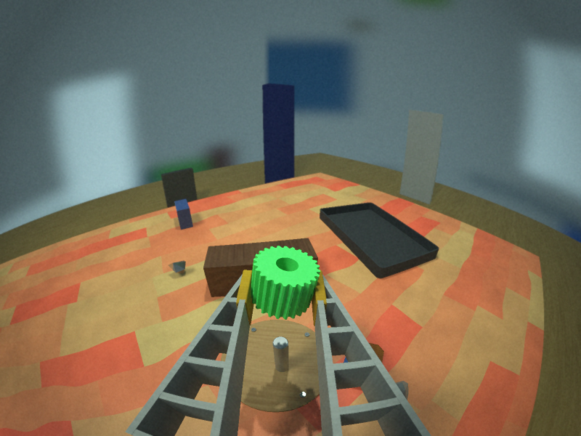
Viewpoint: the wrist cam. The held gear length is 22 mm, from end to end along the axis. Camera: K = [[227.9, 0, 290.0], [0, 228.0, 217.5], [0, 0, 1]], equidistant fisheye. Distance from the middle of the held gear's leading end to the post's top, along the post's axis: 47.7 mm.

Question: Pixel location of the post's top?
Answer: (280, 342)
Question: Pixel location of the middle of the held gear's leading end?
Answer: (280, 296)
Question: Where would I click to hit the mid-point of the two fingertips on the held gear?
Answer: (282, 282)
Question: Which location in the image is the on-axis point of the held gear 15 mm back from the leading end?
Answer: (284, 275)
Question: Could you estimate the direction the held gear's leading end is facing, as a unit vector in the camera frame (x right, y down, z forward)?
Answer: [-0.17, 0.90, 0.41]
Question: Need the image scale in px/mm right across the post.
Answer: 1.5
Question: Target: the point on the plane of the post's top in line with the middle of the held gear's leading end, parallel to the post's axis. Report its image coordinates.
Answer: (282, 343)
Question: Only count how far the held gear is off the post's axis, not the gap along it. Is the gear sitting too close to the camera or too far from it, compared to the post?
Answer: Too close
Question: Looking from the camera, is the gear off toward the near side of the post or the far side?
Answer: Near side
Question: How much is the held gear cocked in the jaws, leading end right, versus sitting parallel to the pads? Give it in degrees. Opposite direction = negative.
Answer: -10
